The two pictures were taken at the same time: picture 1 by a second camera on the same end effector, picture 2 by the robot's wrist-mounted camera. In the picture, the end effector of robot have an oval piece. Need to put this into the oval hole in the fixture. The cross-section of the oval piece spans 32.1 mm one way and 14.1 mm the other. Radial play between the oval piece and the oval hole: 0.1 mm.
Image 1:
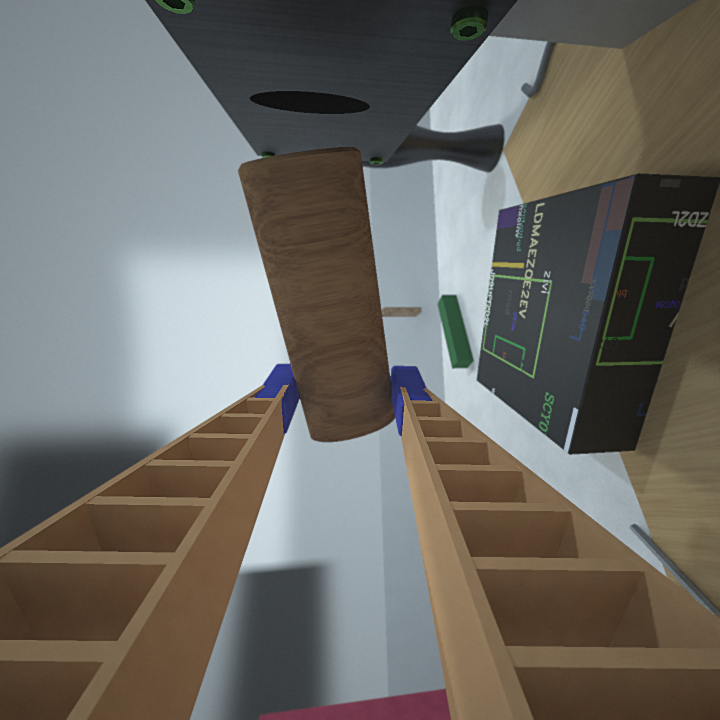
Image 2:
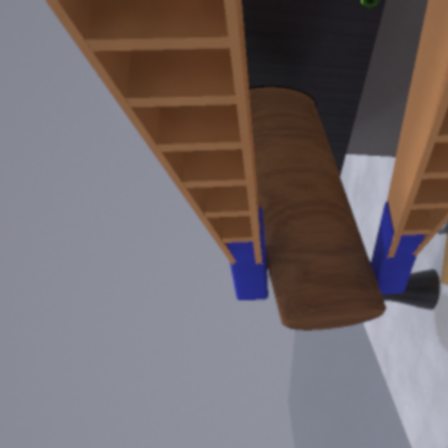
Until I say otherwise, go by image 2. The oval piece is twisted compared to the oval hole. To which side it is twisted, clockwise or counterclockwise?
Clockwise

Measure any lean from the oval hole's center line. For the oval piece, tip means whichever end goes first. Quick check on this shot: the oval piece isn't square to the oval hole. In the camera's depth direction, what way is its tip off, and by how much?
Toward the camera, 5°

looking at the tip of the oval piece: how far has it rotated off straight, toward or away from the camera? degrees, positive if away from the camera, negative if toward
-5°

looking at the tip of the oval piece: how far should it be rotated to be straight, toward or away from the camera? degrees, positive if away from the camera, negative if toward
+5°

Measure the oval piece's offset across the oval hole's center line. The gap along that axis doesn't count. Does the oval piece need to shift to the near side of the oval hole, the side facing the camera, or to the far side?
far

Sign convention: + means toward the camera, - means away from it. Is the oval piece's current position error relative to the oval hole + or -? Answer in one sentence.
The error is +.

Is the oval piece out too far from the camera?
No

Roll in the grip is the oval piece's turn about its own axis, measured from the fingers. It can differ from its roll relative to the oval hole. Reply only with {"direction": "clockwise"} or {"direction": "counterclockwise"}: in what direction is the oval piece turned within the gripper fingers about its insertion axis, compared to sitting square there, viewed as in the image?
{"direction": "clockwise"}

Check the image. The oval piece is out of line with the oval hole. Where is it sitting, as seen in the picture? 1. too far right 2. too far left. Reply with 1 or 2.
2

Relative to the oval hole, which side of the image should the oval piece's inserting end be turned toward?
Right

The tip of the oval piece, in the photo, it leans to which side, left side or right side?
left

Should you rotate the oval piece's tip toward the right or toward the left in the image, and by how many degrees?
Toward the right, 10°
